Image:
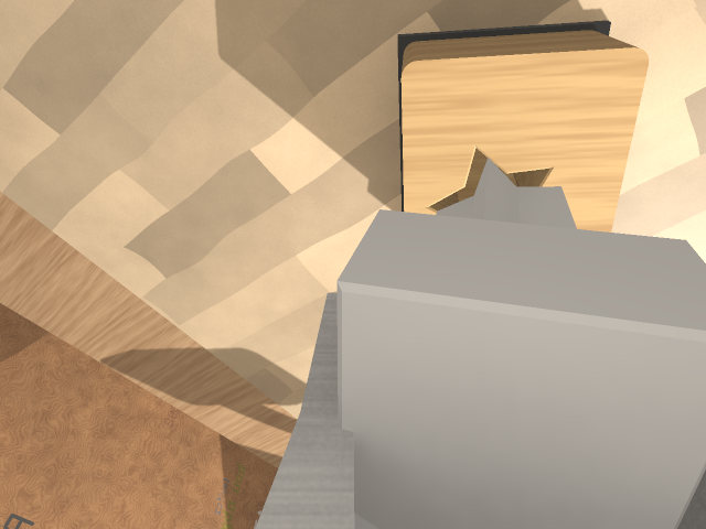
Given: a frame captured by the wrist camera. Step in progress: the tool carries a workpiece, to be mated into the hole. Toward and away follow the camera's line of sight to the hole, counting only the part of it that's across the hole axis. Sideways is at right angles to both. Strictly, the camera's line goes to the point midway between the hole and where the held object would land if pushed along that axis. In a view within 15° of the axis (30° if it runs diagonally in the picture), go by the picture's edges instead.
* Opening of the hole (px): (492,205)
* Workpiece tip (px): (500,217)
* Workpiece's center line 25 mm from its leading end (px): (500,248)
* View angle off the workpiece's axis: 21 deg
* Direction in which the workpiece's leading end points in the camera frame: [0.25, -0.44, 0.86]
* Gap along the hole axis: 27 mm
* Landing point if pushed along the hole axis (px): (489,185)
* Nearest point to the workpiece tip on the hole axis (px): (503,239)
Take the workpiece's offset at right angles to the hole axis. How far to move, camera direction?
9 mm away from the camera.
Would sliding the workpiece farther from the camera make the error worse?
No
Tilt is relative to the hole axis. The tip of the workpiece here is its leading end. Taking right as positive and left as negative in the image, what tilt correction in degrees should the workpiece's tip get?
-6°
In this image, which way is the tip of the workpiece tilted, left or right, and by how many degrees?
Right, 6 degrees
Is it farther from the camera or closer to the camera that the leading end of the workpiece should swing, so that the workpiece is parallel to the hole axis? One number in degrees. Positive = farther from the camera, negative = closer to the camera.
-8
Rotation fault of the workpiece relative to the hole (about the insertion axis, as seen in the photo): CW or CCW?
CW
